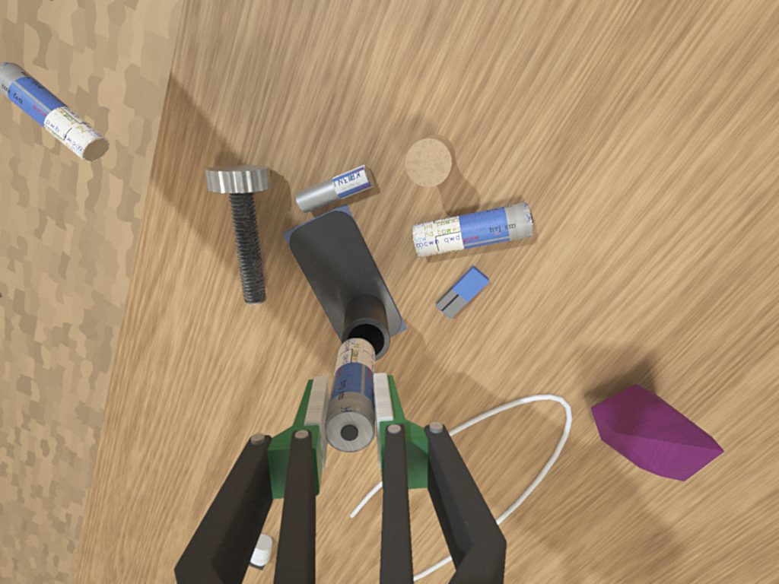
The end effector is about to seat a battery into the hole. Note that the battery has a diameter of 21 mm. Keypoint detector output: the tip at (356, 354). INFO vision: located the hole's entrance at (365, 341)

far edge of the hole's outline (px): (365, 358)
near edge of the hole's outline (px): (366, 323)
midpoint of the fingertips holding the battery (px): (351, 396)
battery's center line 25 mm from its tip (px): (354, 376)
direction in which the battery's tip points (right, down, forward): [-0.04, -0.30, 0.95]
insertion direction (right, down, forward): [-0.06, -0.29, 0.96]
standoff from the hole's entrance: 12.7 mm
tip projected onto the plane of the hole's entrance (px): (357, 345)
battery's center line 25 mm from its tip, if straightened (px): (355, 375)

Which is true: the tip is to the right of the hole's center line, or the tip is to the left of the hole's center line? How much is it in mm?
5.3 mm left

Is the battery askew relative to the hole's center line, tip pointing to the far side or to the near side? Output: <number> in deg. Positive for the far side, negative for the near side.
-1

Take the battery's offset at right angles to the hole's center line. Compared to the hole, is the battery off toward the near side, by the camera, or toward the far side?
Toward the far side, 2.9 mm.

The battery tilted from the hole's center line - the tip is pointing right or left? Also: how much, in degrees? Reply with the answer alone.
1 deg right
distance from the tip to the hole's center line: 6.0 mm
